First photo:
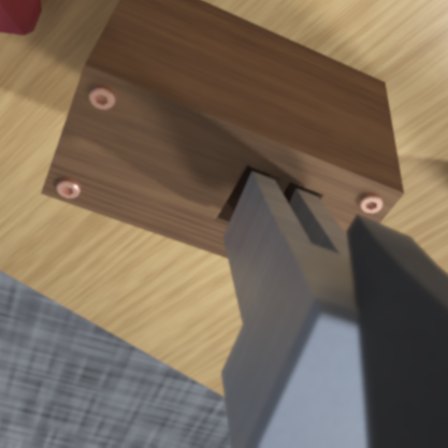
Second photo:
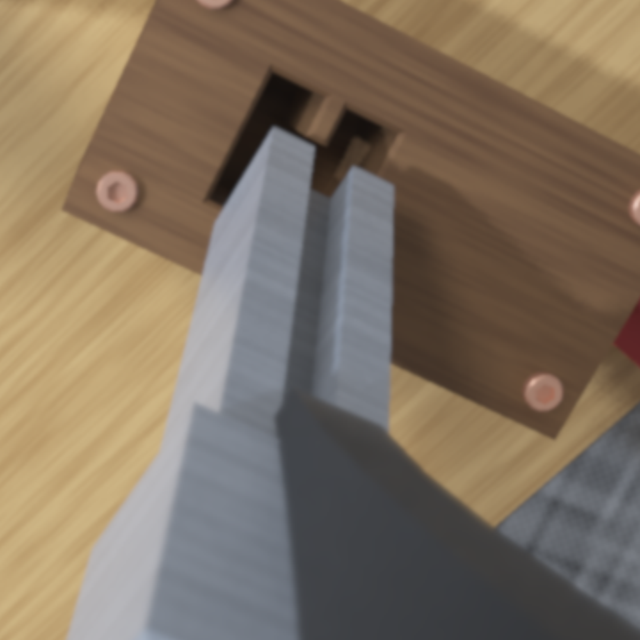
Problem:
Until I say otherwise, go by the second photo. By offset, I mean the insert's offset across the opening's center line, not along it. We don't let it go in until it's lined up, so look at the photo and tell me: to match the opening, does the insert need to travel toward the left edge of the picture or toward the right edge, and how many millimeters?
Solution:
Toward the right edge, 1 mm
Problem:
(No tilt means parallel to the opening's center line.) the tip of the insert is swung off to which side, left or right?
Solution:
right
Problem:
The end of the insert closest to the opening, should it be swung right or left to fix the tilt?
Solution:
It should be swung left.
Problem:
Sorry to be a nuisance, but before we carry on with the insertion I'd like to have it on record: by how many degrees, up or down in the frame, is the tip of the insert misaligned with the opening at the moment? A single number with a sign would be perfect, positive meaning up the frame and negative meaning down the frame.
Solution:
+25°
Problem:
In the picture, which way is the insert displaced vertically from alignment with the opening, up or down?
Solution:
Down
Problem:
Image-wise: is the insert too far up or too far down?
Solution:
Too far down
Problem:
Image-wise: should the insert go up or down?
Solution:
Up
